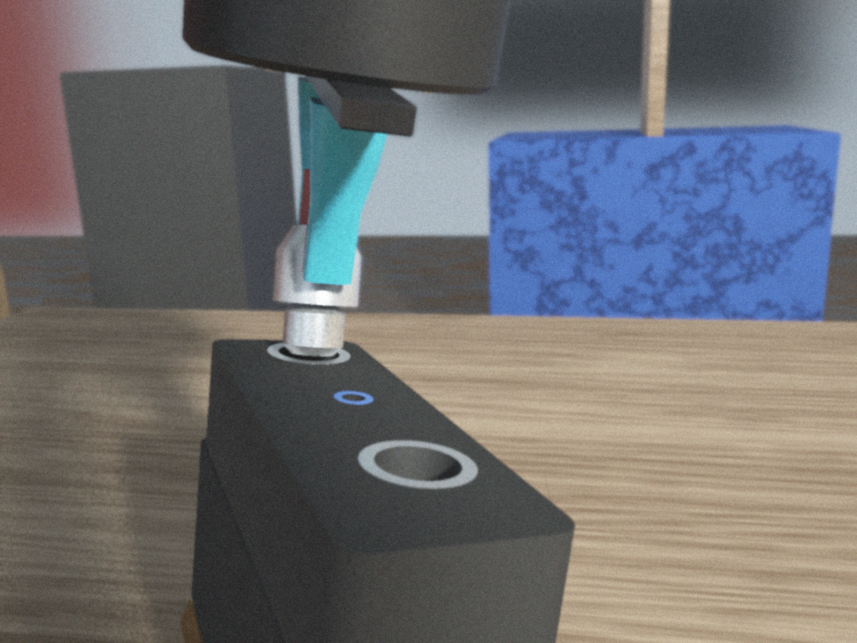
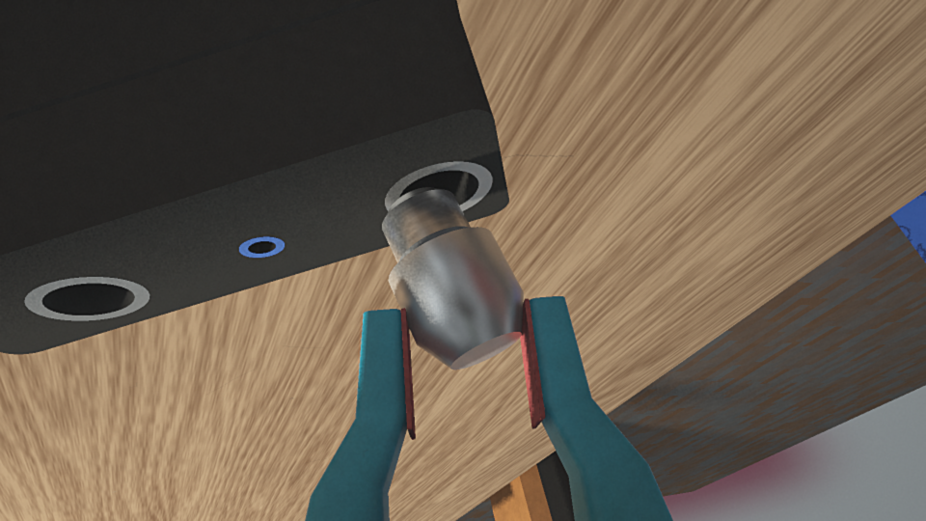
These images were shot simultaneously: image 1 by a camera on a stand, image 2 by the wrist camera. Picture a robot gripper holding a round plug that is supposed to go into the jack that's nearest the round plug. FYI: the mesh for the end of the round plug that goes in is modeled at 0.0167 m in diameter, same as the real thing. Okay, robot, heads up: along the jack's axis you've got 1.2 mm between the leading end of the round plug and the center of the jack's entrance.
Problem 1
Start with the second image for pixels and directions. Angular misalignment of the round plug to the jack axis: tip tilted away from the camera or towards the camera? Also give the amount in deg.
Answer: towards, 1 deg
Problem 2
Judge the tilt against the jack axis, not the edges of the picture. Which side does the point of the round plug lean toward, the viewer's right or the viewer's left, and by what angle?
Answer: The viewer's left, 11°
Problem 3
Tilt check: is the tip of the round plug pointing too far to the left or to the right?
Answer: left
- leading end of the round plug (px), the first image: (312, 354)
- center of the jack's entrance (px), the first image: (309, 352)
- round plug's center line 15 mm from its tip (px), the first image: (316, 300)
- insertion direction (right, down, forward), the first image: [-0.12, 0.97, 0.20]
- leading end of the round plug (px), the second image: (414, 204)
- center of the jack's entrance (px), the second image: (439, 193)
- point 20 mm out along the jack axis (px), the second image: (462, 278)
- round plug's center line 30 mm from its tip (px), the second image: (475, 328)
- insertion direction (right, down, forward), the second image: [-0.25, -0.89, 0.38]
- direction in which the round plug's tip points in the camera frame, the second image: [-0.42, -0.84, 0.35]
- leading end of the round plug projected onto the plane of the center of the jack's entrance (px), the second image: (413, 199)
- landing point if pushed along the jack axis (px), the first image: (311, 358)
